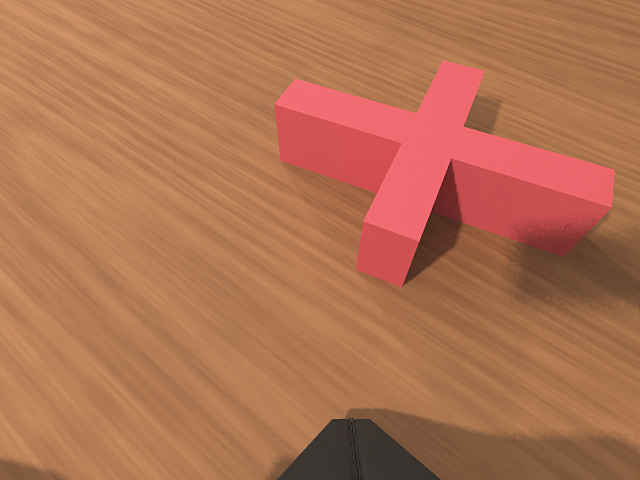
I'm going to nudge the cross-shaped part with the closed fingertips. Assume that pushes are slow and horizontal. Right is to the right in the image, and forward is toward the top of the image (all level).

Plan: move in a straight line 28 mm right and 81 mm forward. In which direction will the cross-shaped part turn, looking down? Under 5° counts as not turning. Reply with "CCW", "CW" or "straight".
straight

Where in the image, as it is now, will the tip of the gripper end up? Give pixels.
(407, 221)

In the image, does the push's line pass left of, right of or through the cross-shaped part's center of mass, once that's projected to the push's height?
Through it

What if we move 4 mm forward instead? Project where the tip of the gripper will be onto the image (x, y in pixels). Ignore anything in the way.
(350, 411)

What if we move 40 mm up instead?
(362, 395)

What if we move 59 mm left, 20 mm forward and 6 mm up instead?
(174, 355)

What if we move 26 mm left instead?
(270, 423)
